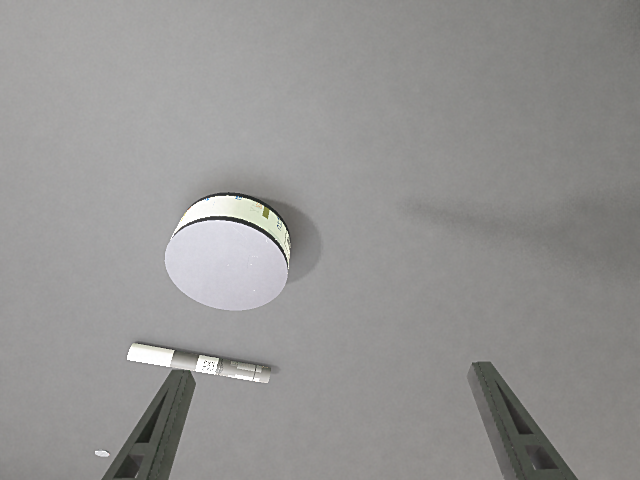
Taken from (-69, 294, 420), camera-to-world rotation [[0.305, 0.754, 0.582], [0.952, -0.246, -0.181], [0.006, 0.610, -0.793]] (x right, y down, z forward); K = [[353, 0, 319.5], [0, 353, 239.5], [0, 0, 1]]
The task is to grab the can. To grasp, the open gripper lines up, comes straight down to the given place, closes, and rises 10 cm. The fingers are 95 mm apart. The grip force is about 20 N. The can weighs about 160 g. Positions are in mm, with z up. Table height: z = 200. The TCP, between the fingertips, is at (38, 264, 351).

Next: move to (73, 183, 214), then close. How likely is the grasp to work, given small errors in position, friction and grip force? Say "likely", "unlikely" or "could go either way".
likely
